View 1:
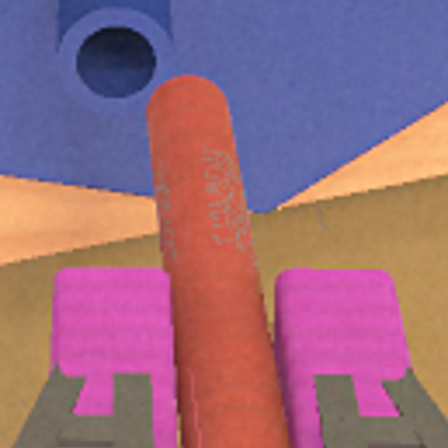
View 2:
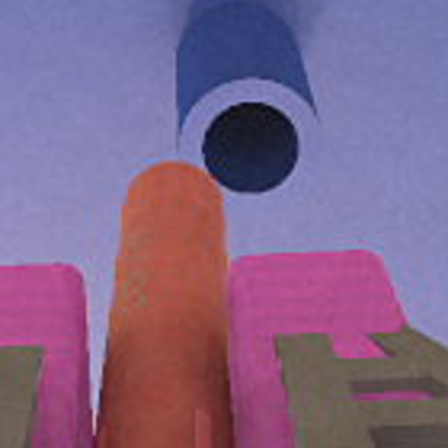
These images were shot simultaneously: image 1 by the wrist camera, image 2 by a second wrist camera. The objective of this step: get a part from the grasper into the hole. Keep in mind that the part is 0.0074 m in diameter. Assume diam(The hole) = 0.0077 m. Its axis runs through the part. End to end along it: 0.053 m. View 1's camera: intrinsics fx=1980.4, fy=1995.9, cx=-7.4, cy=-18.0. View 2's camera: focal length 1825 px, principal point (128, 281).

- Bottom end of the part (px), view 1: (187, 112)
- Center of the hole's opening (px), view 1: (116, 62)
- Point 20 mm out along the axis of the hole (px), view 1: (120, 160)
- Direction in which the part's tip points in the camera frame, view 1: [0.02, -0.42, 0.91]
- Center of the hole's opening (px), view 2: (250, 148)
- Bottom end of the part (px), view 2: (173, 210)
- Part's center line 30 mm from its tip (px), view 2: (166, 374)
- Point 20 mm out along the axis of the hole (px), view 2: (264, 242)
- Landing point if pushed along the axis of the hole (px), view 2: (172, 157)
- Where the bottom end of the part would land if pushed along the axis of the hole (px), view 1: (181, 57)
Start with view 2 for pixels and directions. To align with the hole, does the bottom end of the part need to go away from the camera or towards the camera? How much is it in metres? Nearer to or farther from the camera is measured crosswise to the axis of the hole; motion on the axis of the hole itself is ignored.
Towards, 0.0002 m
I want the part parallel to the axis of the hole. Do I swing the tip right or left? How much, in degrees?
Left, 1°
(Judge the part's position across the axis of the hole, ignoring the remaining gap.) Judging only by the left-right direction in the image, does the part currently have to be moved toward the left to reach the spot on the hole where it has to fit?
No
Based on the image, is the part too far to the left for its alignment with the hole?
Yes
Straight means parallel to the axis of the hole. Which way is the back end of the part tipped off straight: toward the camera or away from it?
The back end is tipped toward the camera.
